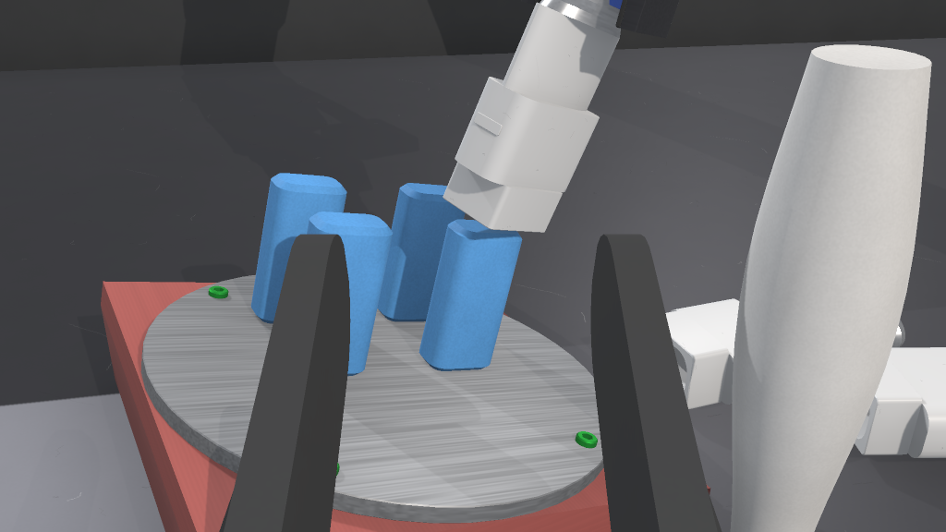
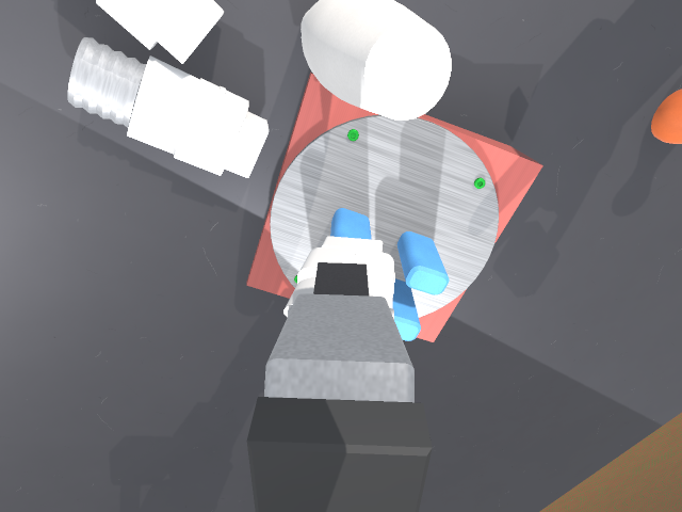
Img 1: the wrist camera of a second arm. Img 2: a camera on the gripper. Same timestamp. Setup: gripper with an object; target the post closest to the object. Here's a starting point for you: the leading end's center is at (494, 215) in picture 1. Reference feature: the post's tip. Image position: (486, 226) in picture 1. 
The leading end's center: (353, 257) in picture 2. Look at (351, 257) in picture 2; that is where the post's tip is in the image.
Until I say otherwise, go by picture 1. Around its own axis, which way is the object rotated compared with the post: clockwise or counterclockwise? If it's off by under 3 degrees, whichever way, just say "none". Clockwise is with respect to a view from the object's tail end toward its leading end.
counterclockwise

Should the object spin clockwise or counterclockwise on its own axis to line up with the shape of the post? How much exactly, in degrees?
clockwise, 18 degrees

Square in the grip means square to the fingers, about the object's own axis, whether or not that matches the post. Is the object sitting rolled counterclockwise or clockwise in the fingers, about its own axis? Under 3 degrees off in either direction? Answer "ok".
ok

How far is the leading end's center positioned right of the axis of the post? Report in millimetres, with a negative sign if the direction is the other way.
1.6

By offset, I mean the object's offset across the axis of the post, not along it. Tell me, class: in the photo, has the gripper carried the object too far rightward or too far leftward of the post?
It has carried it too far rightward.

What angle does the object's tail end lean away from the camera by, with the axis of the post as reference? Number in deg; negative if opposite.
1

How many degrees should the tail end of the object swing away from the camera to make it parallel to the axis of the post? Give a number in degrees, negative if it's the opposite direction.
-1

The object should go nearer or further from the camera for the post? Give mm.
Further, 2.4 mm.

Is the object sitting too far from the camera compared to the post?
No

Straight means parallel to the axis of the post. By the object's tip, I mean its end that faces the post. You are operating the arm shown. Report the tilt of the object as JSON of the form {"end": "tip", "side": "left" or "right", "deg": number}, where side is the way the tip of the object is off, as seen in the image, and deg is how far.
{"end": "tip", "side": "left", "deg": 10}

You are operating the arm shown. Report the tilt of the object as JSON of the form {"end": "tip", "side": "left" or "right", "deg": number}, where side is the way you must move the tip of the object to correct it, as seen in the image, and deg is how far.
{"end": "tip", "side": "right", "deg": 10}
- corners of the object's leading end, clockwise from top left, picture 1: (440, 196), (498, 202), (546, 233), (489, 230)
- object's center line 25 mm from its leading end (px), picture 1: (525, 144)
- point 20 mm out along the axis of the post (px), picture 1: (500, 168)
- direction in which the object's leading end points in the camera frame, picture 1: [-0.39, 0.87, 0.30]
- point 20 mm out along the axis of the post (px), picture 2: (351, 275)
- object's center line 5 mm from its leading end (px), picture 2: (352, 260)
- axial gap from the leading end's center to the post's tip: 4.9 mm
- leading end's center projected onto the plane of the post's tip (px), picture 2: (353, 252)
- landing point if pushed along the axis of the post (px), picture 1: (491, 229)
